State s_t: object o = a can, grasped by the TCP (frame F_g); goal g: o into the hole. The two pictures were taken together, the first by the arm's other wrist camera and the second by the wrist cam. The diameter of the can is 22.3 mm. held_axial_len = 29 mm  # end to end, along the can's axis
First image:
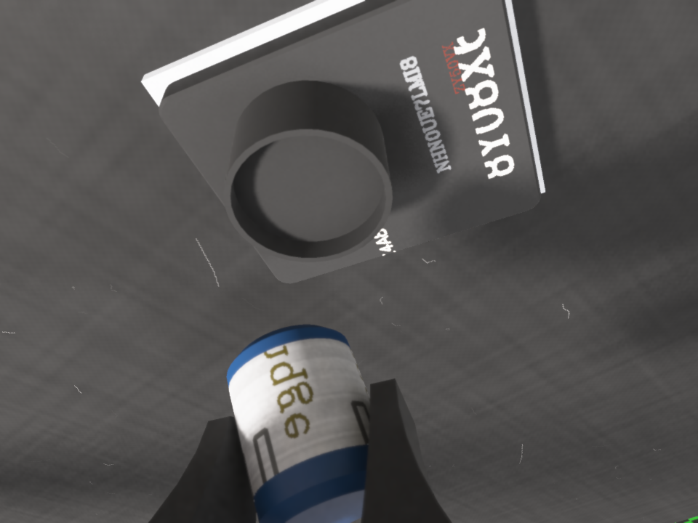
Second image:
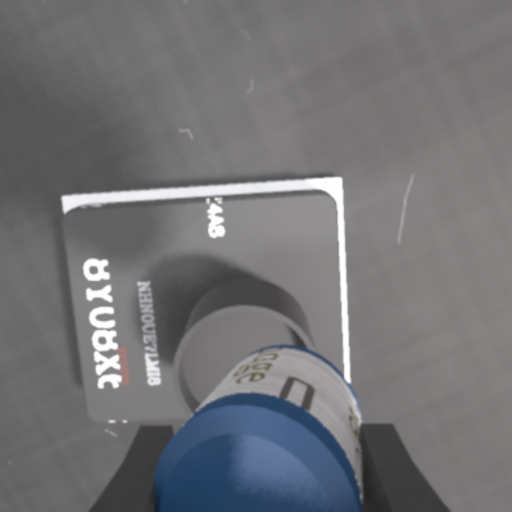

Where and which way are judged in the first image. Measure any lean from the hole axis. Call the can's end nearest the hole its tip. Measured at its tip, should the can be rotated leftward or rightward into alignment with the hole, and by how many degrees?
Rightward, 17°
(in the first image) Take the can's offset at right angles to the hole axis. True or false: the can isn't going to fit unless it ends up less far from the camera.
True
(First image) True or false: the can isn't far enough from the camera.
False
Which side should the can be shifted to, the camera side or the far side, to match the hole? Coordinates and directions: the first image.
The camera side, 12.5 mm.
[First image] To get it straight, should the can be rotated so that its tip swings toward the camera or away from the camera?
Away from the camera
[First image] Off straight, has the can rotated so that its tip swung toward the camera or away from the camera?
Toward the camera
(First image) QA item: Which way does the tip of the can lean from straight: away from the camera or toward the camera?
The tip leans 6° toward the camera.
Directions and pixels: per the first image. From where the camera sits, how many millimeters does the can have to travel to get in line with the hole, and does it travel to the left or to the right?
3.5 mm, to the right
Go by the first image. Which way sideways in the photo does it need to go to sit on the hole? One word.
right
